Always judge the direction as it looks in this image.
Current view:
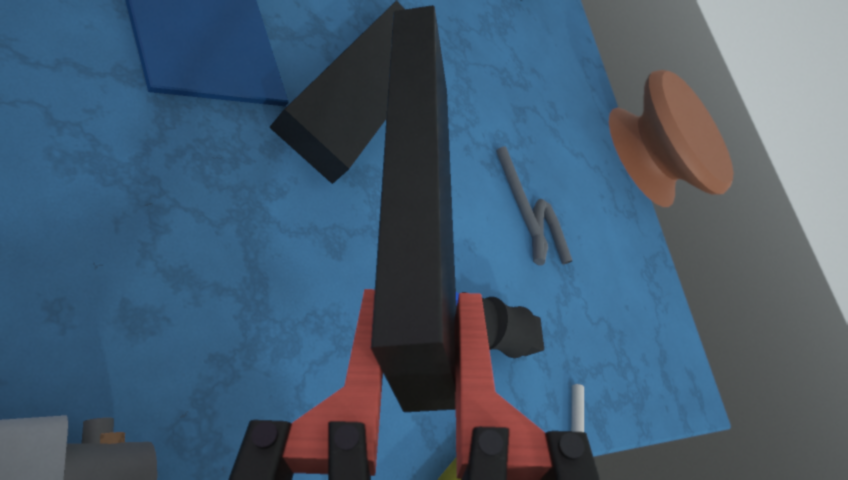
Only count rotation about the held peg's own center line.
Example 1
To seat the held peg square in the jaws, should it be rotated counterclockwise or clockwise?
clockwise

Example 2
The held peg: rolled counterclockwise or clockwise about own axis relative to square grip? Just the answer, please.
counterclockwise
